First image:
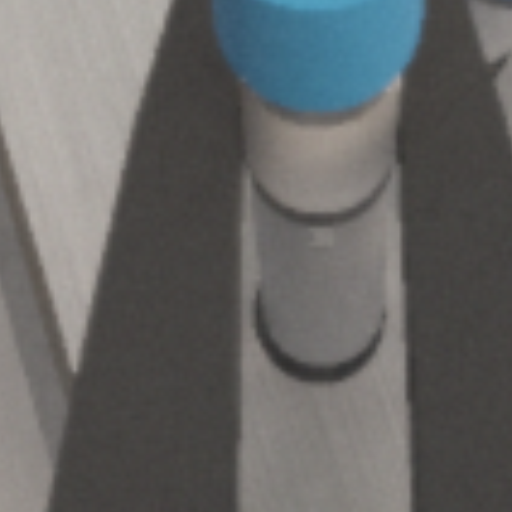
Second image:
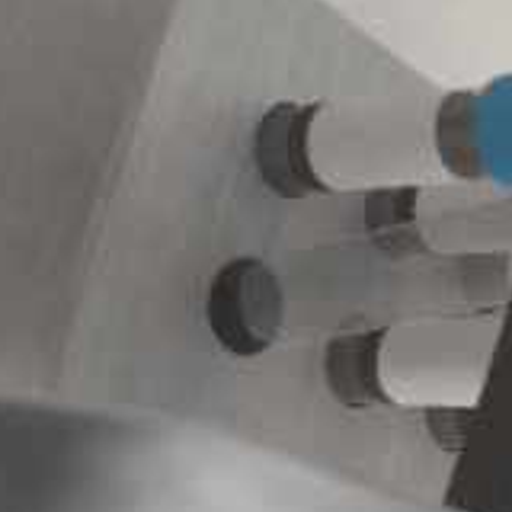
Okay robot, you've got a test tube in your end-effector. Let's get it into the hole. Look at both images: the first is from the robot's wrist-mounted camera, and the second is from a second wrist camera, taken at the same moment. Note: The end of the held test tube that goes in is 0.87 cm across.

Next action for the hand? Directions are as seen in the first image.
Tilt the test tube's tail end 7.3° right and 4.3° down in the image, pivoting on its tip. Then slide it straight in.
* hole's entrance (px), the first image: (319, 314)
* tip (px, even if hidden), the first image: (322, 306)
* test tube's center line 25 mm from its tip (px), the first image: (321, 210)
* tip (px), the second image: (271, 303)
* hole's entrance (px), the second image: (246, 306)
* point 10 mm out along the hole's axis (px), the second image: (321, 304)
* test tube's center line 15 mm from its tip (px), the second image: (382, 278)
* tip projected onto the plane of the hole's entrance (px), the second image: (245, 304)
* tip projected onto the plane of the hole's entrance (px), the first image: (316, 314)
